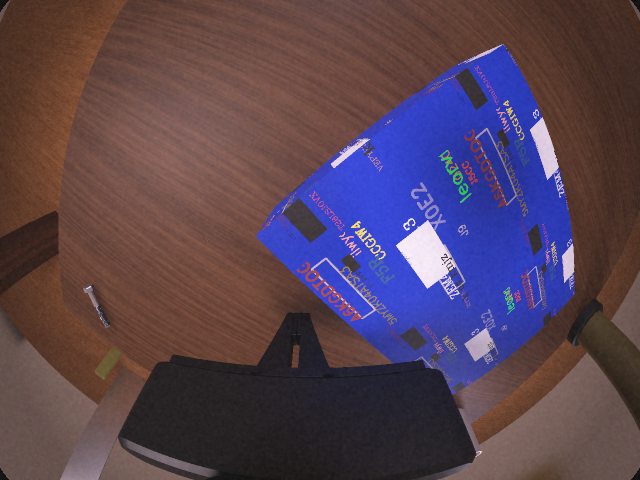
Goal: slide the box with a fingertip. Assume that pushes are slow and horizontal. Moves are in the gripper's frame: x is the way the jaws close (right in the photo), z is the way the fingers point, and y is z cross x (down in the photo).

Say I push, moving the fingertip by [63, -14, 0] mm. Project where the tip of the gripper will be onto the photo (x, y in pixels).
[396, 298]

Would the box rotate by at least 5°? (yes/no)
no

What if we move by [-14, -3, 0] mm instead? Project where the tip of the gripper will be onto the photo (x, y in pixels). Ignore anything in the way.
[277, 314]

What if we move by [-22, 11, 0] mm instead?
[267, 329]
